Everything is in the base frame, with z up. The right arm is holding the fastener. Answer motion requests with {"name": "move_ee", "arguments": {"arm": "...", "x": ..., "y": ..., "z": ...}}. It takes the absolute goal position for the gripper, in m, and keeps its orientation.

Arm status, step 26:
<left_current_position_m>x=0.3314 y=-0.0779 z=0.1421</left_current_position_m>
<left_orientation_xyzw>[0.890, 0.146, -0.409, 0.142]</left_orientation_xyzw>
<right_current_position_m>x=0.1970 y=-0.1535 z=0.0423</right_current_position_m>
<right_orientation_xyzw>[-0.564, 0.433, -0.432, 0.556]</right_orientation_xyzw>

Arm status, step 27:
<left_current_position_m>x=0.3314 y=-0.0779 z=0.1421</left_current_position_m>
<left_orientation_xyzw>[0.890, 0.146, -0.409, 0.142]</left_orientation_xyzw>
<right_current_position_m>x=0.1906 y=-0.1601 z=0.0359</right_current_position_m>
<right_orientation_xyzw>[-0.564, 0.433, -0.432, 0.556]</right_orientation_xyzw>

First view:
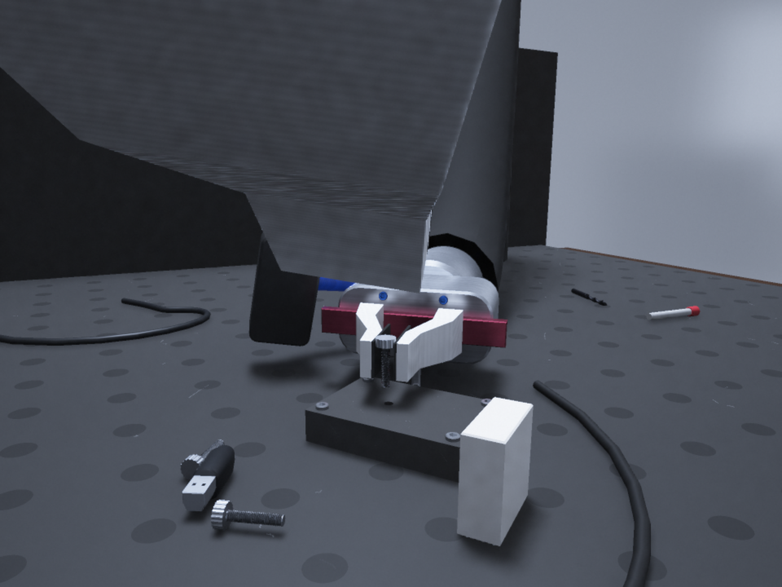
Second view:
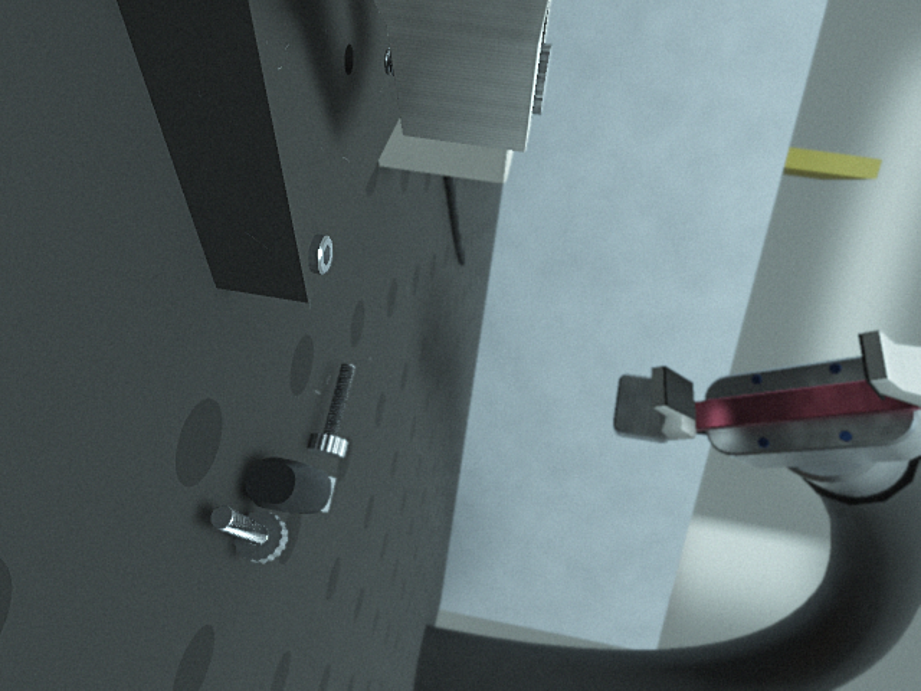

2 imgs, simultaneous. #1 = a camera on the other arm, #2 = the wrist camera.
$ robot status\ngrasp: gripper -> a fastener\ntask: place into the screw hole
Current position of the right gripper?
x=0.1906 y=-0.1601 z=0.0359
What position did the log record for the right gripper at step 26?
x=0.1970 y=-0.1535 z=0.0423
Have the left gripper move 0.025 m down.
{"name": "move_ee", "arguments": {"arm": "left", "x": 0.3314, "y": -0.0779, "z": 0.1171}}
